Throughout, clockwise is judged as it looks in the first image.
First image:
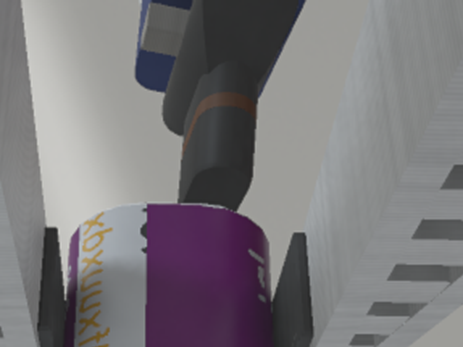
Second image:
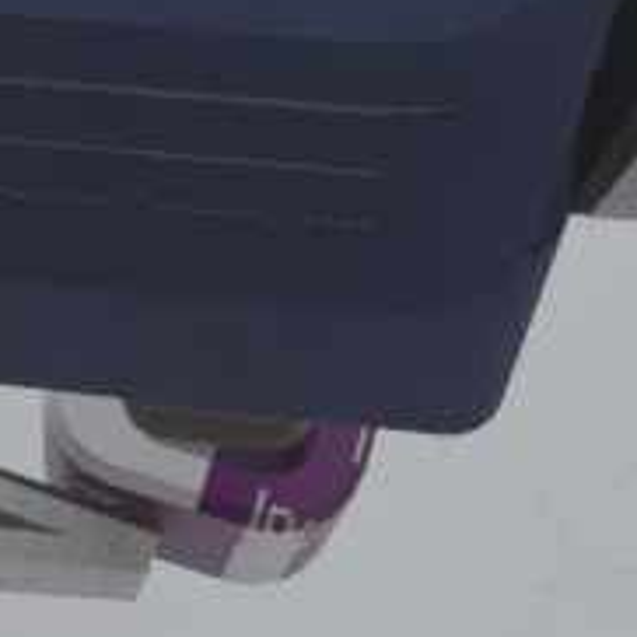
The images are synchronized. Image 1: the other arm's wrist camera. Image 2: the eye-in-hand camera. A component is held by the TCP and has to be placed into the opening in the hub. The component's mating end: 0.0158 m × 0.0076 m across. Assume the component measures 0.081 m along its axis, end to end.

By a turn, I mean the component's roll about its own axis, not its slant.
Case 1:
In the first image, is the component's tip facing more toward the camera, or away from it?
Toward
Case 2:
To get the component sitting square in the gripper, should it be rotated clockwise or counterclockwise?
Clockwise
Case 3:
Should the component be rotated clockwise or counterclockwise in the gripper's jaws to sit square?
Clockwise
